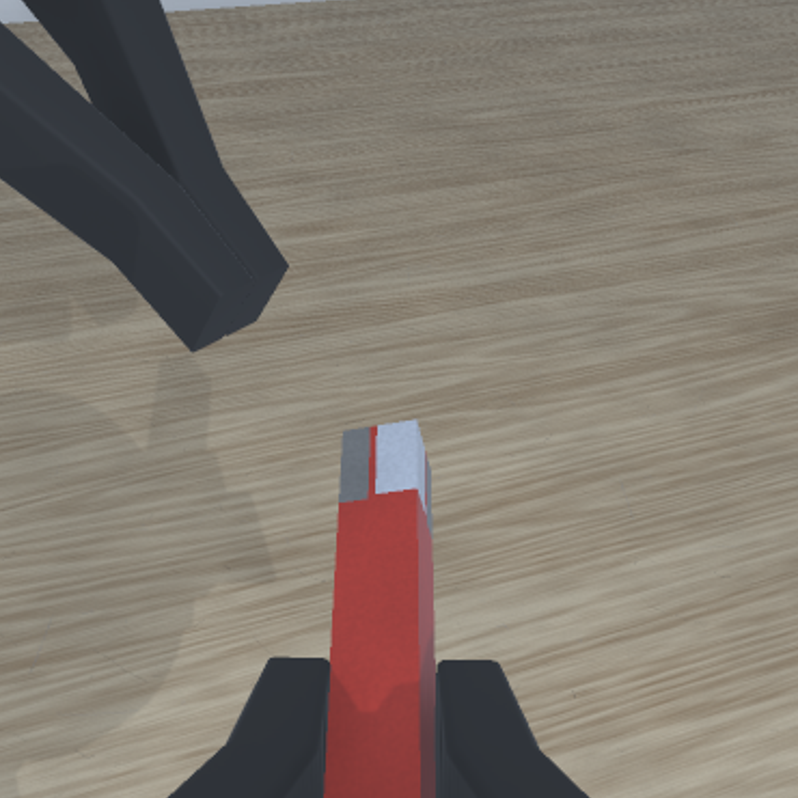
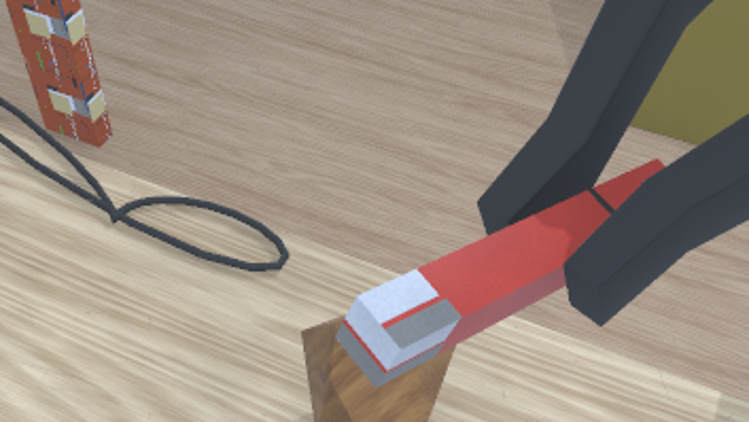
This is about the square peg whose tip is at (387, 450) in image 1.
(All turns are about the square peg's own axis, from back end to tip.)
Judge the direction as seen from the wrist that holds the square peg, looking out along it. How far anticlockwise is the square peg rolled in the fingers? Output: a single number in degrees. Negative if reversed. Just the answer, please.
13

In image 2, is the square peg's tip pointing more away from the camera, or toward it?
toward

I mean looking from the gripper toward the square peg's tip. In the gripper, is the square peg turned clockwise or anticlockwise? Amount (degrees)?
13° anticlockwise
